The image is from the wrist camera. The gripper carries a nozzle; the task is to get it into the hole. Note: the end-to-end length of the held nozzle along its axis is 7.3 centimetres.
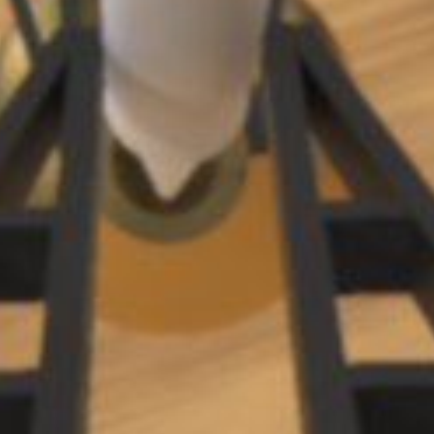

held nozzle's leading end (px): x=167, y=188
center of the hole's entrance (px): x=165, y=159
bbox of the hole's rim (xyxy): [110, 103, 221, 216]
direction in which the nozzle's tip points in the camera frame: [0.00, 0.42, 0.91]

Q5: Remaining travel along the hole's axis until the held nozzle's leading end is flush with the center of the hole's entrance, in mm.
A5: Unclear from nearly end-on: probably 0 to 22 mm. A side view would help.
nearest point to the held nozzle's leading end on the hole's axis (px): x=164, y=167
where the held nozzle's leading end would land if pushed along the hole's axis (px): x=168, y=178

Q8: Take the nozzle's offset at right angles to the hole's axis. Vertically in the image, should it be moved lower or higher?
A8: Higher

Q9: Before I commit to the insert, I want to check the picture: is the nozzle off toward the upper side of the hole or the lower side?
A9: It's off toward the lower side in the picture.

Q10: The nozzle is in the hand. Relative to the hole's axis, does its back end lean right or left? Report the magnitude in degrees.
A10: right, 2°

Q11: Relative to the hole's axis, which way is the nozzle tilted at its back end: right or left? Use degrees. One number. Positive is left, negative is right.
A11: -2

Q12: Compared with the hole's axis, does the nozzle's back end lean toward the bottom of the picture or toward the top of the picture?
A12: up

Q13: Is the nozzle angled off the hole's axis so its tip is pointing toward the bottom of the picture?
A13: yes
